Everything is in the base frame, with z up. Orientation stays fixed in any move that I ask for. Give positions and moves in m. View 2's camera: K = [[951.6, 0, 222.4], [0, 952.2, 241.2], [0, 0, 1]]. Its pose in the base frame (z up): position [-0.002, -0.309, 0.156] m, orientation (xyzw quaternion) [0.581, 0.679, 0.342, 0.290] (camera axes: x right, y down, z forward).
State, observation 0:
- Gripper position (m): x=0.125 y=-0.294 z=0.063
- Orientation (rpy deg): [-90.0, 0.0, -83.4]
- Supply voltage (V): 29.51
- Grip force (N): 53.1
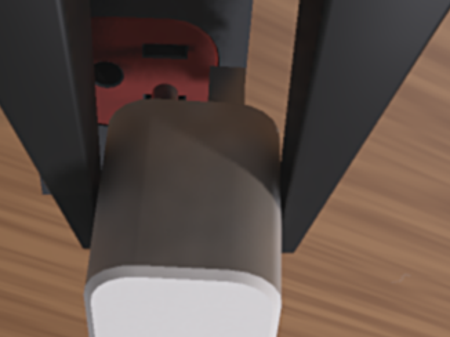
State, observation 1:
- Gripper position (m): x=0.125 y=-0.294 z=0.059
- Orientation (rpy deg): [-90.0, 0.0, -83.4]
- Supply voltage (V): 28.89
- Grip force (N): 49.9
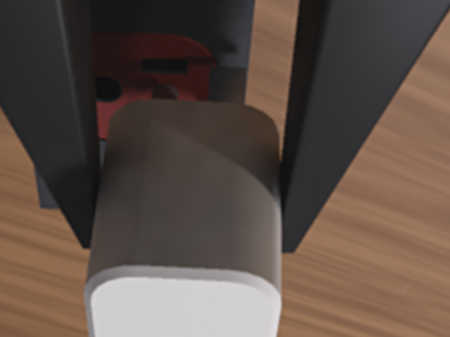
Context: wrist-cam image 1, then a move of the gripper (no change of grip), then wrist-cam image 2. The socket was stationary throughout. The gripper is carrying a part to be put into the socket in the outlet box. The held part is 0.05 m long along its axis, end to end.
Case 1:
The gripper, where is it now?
x=0.125 y=-0.294 z=0.059
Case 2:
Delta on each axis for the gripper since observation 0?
x=0.000 y=0.000 z=-0.004
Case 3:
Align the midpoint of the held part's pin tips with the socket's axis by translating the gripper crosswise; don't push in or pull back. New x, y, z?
x=0.129 y=-0.305 z=0.059
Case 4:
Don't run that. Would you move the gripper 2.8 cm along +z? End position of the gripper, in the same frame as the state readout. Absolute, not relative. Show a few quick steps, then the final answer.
Now at x=0.125 y=-0.294 z=0.059
Move by x=0.000 y=0.000 z=0.028
x: 0.125 + 0.000 = 0.125
y: -0.294 + 0.000 = -0.294
z: 0.059 + 0.028 = 0.087
Answer: x=0.125 y=-0.294 z=0.087
